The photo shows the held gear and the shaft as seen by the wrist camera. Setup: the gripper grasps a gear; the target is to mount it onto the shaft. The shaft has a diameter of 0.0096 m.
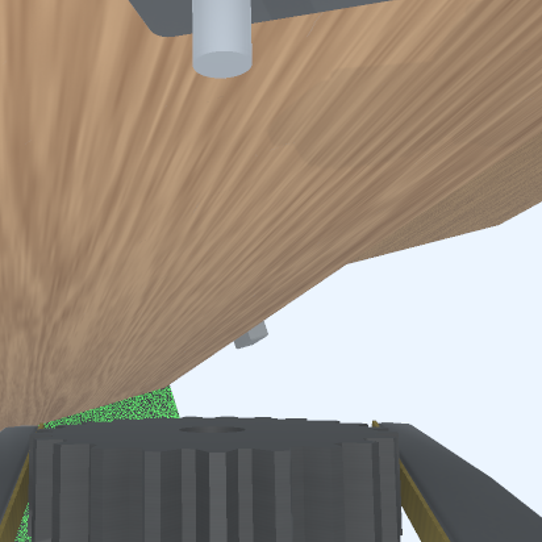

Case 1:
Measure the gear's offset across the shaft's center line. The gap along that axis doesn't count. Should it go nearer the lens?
No
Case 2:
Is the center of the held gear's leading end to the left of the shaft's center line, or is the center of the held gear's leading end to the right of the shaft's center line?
left
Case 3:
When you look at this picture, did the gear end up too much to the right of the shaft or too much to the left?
left
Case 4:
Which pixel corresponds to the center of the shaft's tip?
(222, 65)
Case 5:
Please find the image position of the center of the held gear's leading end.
(212, 429)
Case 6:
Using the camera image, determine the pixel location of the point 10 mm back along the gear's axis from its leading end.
(212, 499)
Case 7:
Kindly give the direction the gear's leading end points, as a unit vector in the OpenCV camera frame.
[-0.01, -0.99, 0.11]
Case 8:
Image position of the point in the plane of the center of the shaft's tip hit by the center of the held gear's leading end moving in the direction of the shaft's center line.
(208, 52)
